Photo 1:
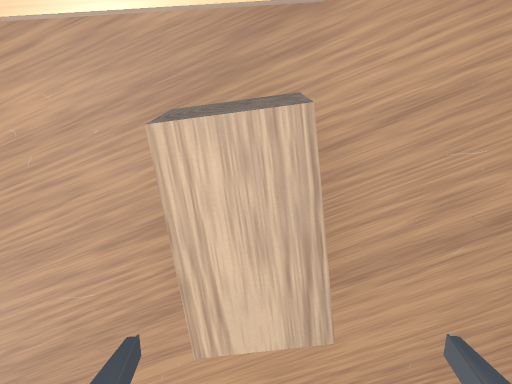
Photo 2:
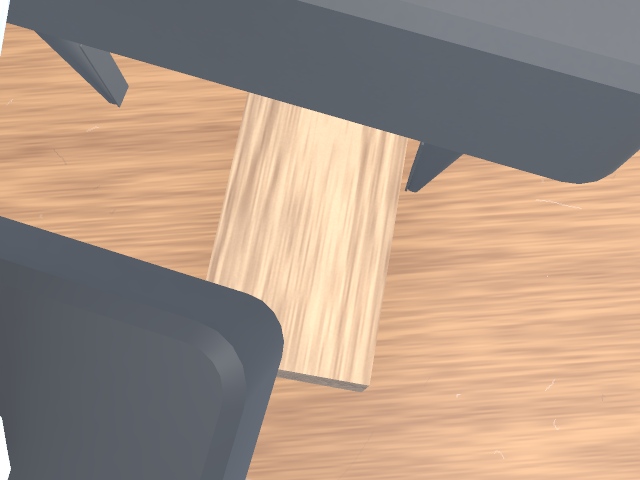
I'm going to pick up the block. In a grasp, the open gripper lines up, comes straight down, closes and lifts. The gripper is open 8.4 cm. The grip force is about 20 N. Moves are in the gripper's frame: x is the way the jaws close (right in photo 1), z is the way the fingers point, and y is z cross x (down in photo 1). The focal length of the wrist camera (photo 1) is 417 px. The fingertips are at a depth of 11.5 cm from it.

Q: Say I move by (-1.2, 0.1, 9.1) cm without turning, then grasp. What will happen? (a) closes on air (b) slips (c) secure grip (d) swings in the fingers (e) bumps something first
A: c

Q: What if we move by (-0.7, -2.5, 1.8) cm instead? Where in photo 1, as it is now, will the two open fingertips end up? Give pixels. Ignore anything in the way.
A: (126, 234) and (407, 233)

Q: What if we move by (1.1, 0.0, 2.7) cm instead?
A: (193, 293) and (443, 293)
